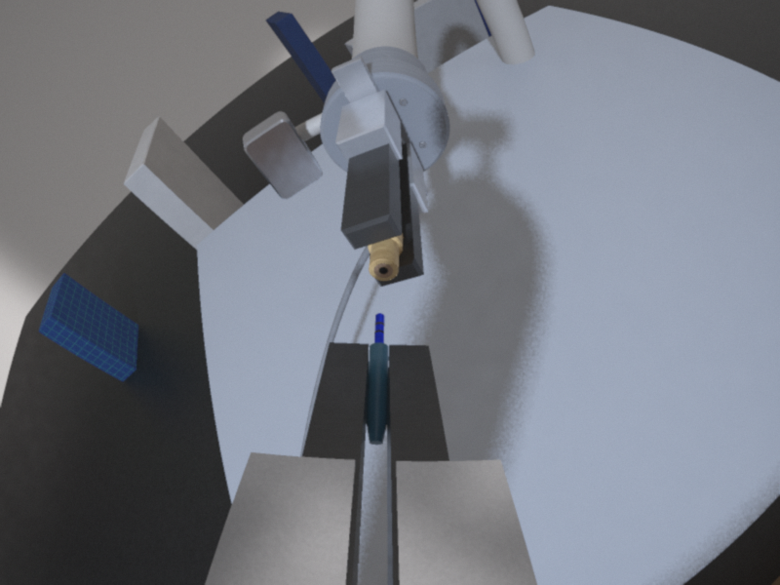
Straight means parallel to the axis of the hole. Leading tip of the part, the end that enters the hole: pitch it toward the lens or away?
Away
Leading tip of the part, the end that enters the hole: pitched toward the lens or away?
Toward the lens
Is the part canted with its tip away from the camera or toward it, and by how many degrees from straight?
Tip toward the camera, 8°
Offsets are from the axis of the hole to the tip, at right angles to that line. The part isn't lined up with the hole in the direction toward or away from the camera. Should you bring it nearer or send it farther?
Farther
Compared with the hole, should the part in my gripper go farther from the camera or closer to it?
It should go farther from the camera.
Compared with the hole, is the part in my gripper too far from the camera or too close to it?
It's too close to the camera.
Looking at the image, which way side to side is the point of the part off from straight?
Left
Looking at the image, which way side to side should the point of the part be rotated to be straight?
Right
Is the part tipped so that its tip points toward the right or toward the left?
Its tip points toward the left.
